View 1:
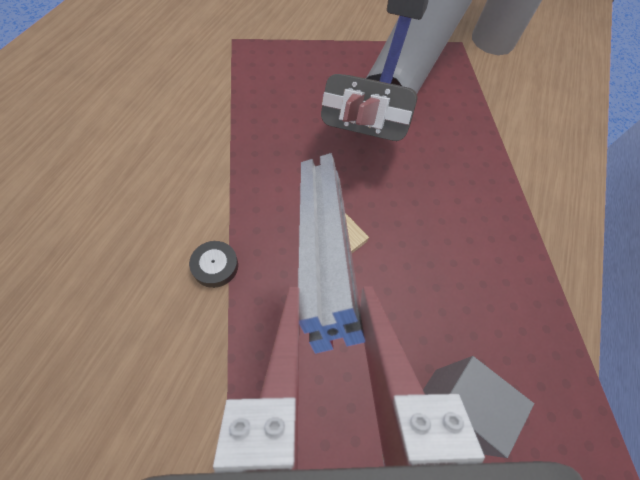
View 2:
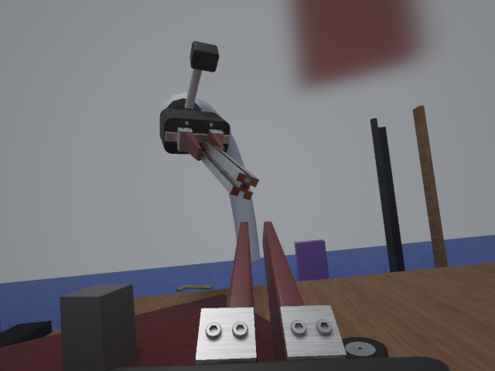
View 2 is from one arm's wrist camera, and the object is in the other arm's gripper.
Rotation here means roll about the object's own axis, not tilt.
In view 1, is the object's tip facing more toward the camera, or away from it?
Away
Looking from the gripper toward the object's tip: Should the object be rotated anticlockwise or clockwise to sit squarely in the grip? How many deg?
19° clockwise
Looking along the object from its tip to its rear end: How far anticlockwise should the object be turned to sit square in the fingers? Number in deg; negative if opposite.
19
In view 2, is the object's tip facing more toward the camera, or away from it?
Toward
